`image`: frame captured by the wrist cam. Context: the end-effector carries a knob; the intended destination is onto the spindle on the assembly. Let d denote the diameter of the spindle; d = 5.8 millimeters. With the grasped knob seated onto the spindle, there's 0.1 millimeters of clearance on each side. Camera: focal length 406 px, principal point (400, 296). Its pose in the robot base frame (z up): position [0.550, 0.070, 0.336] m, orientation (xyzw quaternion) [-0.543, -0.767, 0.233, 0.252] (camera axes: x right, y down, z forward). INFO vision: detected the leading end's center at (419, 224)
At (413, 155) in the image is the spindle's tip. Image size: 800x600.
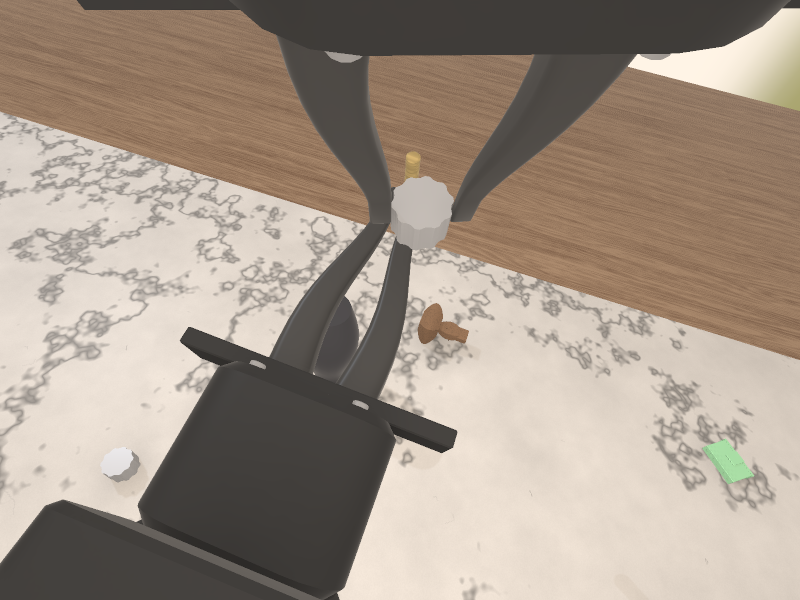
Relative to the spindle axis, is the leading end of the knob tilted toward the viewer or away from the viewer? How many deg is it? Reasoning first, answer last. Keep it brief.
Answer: Leading end at (419, 224)
10 mm back along its center line: (421, 209)
If it were straight, that would be at (421, 209)
The difference has a component of 0.0 px away from the viewer
At about 2.56 px/mm, that's 0.0 / 2.56 = 0.0 mm
Its back end leans asin(0.0 / 10) = 0° that way
Final answer: 0°
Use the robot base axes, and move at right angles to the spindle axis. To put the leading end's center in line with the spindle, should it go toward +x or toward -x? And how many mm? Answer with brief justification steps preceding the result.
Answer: Move to the right ≈ -5.0 mm, along [-0.20, 0.98, 0.07]
Move away from the viewer ≈ 32.2 mm, along [-0.92, -0.21, 0.33]
x: -5.0 × -0.2 + 32.2 × -0.92 = -28.6 mm
Final answer: 28.6 mm -x
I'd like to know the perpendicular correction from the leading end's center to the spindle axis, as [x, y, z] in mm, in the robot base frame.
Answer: [-28.6, -11.7, 10.3]
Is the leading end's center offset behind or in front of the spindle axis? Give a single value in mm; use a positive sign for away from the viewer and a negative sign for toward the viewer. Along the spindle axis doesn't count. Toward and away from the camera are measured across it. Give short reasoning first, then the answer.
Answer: Leading end at (419, 224), spindle at (413, 155)
Gap along the axis ≈ 2.6 mm
Pushed straight on, it lands at (418, 228)
Its miss has a component of 71.6 px toward the viewer
Scale that way ≈ 2.22 px/mm
Offset = 71.6 / 2.22 = 32.3 mm
Final answer: -32.3
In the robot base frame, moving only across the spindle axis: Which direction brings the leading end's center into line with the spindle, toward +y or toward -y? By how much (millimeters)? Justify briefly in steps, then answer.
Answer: Move to the right ≈ -5.0 mm, along [-0.20, 0.98, 0.07]
Move away from the viewer ≈ 32.2 mm, along [-0.92, -0.21, 0.33]
y: -5.0 × 0.98 + 32.2 × -0.21 = -11.7 mm
Final answer: 11.7 mm -y
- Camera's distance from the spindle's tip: 16.9 cm
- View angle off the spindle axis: 40°
